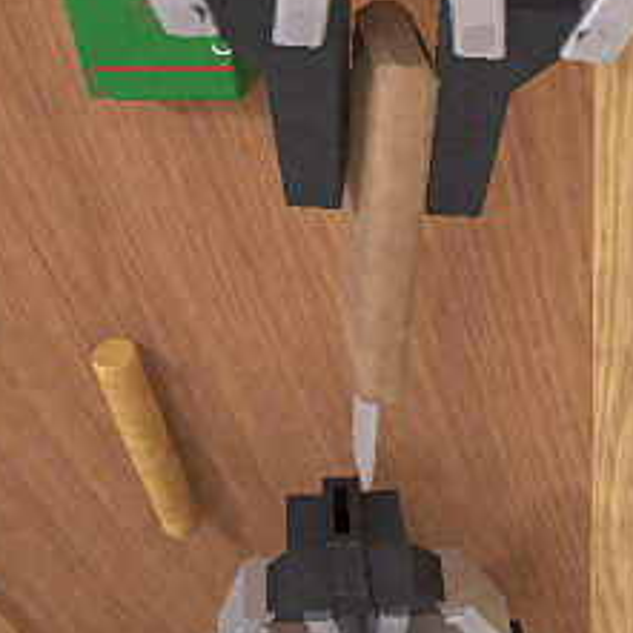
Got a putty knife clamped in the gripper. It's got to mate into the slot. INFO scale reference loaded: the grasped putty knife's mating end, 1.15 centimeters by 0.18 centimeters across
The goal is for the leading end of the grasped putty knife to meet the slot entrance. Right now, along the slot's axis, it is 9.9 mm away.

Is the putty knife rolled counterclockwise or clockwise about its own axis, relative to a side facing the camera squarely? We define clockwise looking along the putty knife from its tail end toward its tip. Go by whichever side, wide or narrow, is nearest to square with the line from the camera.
Counterclockwise
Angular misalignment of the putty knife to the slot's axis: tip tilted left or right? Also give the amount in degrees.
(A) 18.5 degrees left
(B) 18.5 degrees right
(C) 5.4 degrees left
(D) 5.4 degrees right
C
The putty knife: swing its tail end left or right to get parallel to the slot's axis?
Left
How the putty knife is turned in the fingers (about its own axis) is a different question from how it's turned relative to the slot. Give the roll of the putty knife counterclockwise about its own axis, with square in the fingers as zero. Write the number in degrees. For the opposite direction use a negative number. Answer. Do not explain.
+16.1
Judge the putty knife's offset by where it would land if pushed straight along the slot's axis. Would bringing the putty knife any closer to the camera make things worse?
No
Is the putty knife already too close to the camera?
No
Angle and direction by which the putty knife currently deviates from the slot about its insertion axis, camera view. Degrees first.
10.4° counterclockwise
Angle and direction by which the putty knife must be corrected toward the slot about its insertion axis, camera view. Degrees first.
10.4° clockwise
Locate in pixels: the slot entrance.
(341, 509)
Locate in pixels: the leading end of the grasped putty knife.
(361, 474)
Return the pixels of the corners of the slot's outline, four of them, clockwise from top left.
(333, 485), (347, 484), (350, 533), (335, 534)
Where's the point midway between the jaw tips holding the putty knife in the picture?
(385, 180)
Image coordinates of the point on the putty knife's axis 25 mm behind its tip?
(365, 401)
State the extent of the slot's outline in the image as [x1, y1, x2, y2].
[333, 484, 350, 534]
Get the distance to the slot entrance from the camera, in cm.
21.8 cm
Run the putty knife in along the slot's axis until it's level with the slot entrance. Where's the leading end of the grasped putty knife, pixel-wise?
(364, 499)
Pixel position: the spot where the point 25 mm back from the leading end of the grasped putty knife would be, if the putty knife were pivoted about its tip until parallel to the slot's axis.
(353, 402)
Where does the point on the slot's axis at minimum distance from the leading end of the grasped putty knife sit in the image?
(337, 484)
